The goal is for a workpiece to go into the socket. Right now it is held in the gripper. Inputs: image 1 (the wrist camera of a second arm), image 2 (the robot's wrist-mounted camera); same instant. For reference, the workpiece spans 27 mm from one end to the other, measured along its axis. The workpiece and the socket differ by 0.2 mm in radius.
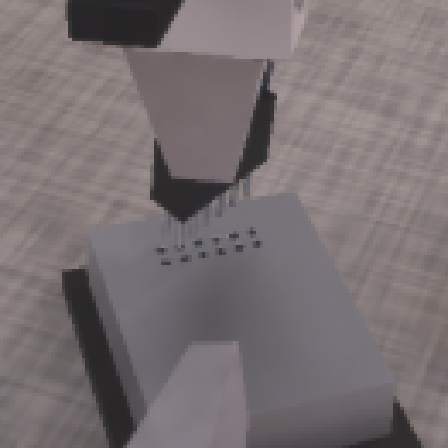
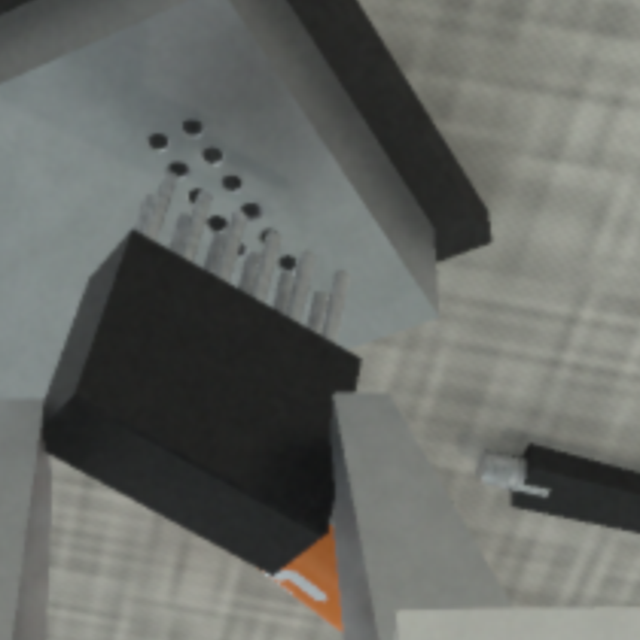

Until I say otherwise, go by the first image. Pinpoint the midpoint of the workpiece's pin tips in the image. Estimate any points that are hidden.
(206, 213)

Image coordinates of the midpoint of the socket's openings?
(209, 246)

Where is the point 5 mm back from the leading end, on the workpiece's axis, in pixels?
(208, 195)

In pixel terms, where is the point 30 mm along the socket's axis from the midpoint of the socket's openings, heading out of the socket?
(212, 114)

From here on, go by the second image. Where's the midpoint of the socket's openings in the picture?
(224, 204)

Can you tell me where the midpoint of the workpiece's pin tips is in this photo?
(246, 237)

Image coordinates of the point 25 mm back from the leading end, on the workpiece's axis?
(181, 471)

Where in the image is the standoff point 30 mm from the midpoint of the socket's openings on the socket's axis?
(201, 459)

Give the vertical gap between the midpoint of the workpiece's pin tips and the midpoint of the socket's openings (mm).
5.7 mm

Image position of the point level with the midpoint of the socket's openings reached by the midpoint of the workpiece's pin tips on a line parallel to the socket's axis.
(249, 195)

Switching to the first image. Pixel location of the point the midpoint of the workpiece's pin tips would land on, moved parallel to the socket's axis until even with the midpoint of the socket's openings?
(205, 237)

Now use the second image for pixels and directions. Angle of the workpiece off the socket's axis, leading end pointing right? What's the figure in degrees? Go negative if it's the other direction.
8.4

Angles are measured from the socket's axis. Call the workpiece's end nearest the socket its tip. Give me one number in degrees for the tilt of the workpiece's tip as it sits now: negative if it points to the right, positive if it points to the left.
-8.4°

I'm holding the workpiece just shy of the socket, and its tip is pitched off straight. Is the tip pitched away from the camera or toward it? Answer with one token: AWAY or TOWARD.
TOWARD

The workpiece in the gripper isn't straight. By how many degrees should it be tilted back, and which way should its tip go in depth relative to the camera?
5.8°, tip away from the camera

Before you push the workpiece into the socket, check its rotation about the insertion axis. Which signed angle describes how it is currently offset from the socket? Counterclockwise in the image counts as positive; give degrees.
+29.8°

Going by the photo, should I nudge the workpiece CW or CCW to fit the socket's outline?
Nudge it 29.8° CW.

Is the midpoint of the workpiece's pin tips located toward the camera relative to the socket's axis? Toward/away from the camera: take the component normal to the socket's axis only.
Yes

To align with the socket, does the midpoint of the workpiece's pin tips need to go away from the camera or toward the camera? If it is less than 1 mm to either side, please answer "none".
Away

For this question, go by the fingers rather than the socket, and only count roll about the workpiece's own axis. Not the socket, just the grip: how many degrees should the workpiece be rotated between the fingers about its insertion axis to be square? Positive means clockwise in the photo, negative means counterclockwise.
-30.1°

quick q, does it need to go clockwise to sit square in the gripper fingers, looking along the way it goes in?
no

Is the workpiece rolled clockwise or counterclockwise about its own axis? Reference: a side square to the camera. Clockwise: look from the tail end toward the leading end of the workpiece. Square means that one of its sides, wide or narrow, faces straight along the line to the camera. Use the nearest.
Clockwise
